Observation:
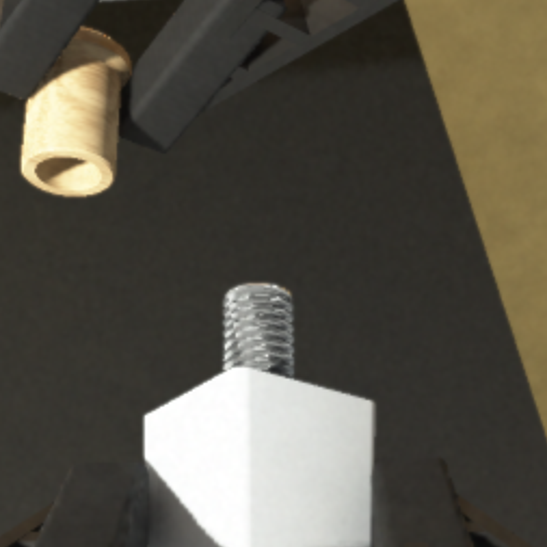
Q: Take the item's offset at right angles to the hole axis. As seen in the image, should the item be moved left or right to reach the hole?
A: Left

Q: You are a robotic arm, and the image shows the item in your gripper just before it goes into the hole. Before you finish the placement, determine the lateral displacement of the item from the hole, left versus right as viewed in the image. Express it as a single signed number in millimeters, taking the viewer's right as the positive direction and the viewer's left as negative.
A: +29.0 mm

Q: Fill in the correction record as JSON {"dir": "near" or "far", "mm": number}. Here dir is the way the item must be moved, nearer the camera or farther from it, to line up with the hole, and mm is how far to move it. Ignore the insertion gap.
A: {"dir": "far", "mm": 18.6}

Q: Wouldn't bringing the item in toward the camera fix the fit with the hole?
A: No
